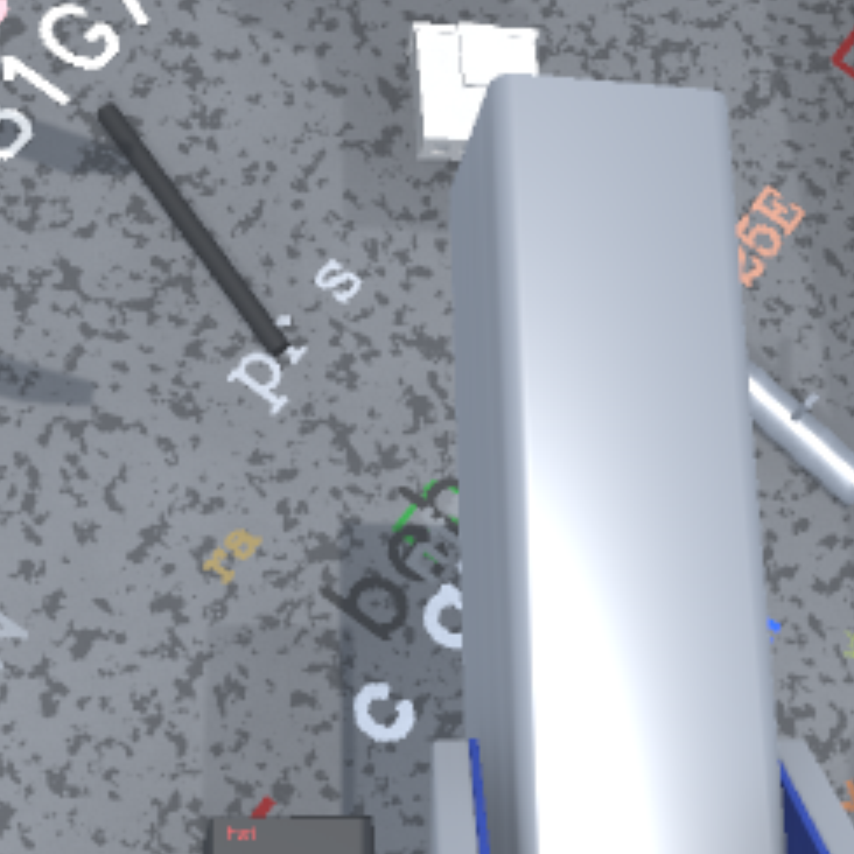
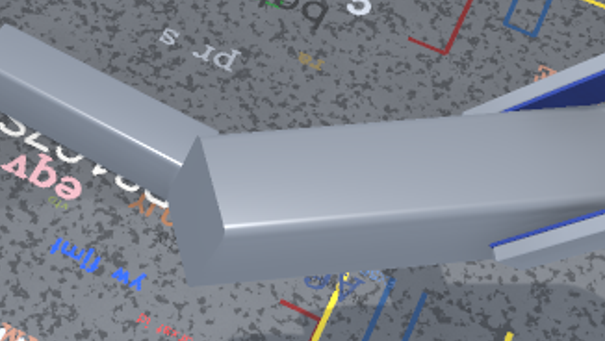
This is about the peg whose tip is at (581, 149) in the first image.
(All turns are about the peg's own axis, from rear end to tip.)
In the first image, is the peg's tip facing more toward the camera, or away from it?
Away

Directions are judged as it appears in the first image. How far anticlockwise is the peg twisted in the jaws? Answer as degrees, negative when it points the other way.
-9.5

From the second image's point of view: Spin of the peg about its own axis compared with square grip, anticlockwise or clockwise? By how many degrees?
9.5 degrees anticlockwise

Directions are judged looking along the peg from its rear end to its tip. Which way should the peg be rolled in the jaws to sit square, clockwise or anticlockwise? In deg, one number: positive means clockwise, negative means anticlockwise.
-9.5
